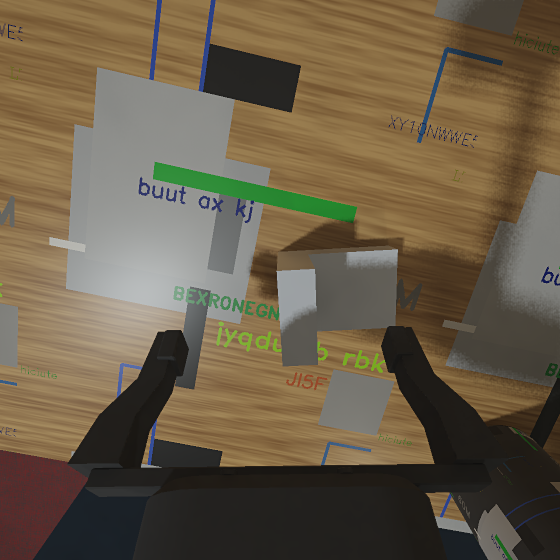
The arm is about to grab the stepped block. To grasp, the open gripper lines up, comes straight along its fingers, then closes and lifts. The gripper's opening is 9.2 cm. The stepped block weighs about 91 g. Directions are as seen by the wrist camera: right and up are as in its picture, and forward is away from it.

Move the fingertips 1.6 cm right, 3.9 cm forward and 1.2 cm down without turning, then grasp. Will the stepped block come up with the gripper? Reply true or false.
true

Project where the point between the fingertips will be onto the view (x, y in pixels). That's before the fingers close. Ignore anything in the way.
(309, 346)

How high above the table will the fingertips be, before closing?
3.5 cm

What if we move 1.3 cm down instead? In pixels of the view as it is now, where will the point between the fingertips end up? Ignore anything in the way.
(284, 366)

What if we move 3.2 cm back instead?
(285, 354)

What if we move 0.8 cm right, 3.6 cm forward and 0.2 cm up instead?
(298, 323)

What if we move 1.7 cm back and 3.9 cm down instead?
(285, 440)

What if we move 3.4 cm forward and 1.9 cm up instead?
(283, 294)

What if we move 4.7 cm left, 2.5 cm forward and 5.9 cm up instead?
(196, 220)

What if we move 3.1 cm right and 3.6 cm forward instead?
(336, 326)

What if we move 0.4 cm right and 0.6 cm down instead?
(291, 351)
